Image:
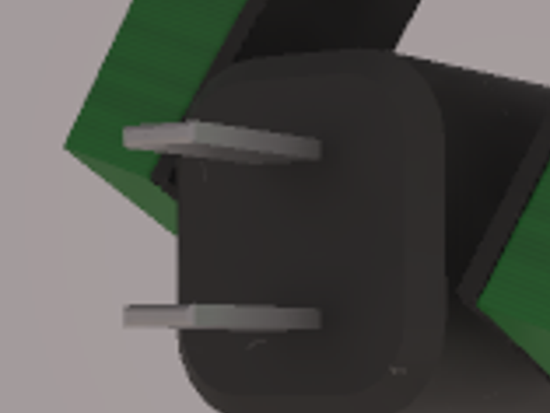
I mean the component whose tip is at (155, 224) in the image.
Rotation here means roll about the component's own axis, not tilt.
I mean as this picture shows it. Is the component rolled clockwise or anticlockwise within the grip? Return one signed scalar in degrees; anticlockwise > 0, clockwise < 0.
19
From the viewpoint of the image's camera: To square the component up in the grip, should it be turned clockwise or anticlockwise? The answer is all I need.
Clockwise
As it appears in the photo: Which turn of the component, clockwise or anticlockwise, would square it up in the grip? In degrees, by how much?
19 degrees clockwise
